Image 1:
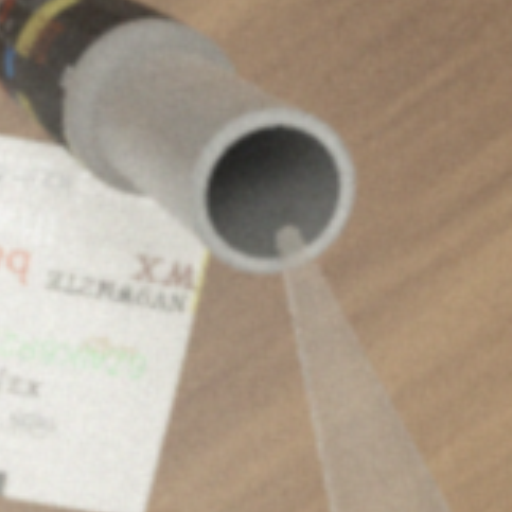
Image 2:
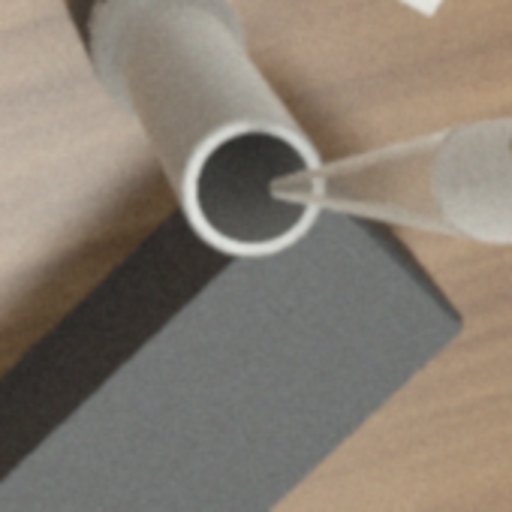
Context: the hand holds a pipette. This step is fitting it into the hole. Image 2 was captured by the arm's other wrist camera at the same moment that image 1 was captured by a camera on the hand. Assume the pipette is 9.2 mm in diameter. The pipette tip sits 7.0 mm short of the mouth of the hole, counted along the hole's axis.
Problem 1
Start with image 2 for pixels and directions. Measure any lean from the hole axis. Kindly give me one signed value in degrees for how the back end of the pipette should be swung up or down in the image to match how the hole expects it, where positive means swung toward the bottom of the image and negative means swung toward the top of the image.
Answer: +19°
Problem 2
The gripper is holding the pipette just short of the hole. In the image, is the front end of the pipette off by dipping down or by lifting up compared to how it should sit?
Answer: down
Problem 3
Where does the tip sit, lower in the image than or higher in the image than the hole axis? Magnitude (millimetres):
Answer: higher, 2 mm
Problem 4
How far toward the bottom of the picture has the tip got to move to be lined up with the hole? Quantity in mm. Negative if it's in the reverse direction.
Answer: 2
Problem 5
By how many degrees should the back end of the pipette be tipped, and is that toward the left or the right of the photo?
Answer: 8°, toward the left.
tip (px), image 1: (287, 235)
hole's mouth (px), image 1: (272, 192)
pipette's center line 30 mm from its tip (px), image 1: (361, 438)
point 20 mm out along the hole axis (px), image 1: (332, 234)
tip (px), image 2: (278, 188)
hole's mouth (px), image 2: (253, 188)
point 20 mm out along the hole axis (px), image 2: (295, 257)
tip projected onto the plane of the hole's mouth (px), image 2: (264, 166)
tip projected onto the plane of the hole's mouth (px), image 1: (268, 220)
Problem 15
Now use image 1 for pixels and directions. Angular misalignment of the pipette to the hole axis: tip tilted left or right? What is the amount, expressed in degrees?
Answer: right, 1 degree
